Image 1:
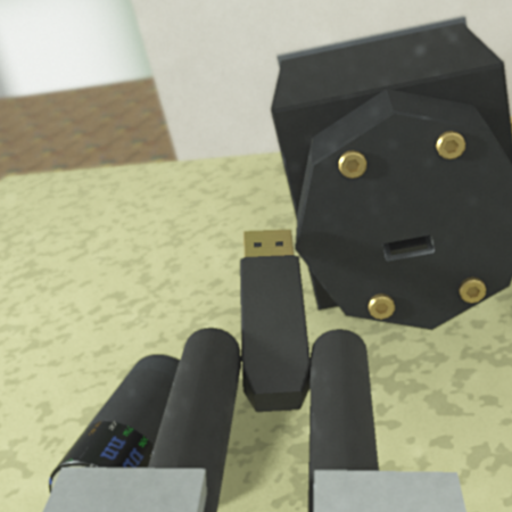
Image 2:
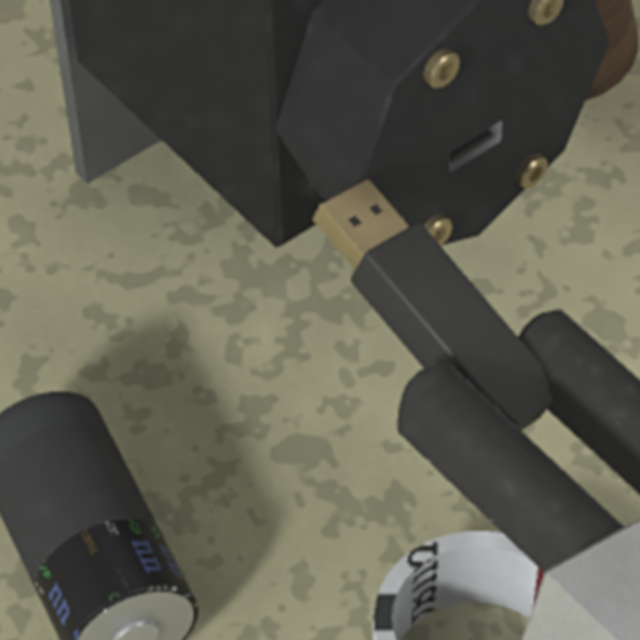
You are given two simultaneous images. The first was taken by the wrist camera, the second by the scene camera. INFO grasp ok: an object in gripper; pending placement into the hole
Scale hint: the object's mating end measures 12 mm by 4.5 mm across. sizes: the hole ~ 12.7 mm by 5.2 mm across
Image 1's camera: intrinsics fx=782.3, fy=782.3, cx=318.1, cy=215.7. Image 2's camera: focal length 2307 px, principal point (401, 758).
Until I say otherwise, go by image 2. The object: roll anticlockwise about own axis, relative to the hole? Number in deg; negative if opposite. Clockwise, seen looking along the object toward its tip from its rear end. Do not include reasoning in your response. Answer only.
-13
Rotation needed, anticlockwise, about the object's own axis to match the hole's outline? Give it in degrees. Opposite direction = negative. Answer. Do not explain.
13
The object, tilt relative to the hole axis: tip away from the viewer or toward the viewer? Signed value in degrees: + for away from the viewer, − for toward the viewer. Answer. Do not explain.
-16
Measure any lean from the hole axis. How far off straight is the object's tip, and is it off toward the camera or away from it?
16°, toward the camera
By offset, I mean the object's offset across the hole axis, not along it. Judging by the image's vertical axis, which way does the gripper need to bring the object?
Up
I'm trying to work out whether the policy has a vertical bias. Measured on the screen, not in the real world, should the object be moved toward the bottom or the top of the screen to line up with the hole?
Top
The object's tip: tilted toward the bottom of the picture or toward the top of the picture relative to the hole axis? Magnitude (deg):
Up, 7 deg
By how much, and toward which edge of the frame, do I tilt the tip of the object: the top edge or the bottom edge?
7° toward the bottom edge
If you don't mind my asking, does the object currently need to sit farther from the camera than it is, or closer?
farther
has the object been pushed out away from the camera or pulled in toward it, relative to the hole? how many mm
pulled in toward the camera, 28.3 mm
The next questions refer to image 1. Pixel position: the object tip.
(267, 236)
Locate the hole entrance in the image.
(408, 248)
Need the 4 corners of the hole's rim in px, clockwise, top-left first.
(382, 243), (431, 234), (434, 252), (386, 261)
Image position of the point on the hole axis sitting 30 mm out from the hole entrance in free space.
(422, 306)
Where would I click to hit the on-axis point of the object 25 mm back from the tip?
(272, 307)
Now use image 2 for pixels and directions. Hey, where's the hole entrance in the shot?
(475, 146)
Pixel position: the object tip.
(340, 198)
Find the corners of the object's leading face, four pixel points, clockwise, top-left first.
(320, 203), (368, 177), (359, 193), (311, 219)
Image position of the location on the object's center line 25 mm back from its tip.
(432, 306)
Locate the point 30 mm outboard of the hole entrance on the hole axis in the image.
(585, 242)
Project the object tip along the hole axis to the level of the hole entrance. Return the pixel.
(329, 189)
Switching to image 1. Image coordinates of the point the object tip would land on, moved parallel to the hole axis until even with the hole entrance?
(268, 231)
